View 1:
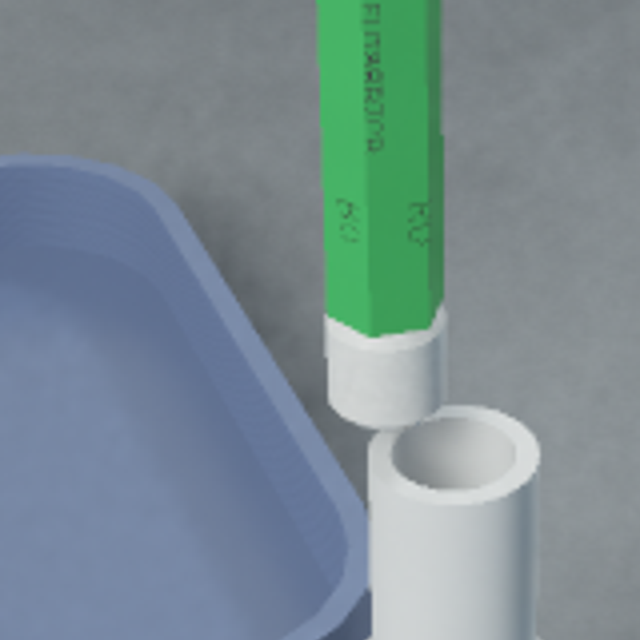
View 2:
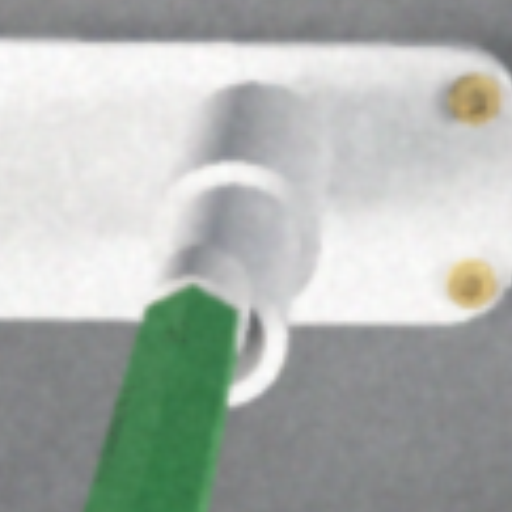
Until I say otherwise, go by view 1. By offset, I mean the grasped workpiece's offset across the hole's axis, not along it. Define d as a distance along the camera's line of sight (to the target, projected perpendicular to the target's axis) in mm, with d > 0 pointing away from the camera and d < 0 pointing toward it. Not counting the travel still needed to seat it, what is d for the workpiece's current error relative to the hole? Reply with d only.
3.5
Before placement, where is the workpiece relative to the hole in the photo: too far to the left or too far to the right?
It's too far to the left.
